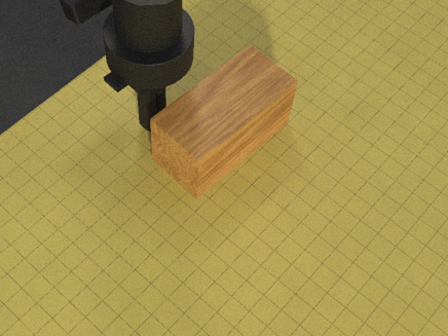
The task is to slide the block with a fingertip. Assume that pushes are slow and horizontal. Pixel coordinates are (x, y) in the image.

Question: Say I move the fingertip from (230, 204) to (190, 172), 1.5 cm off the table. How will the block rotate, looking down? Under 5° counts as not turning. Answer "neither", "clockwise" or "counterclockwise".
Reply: clockwise
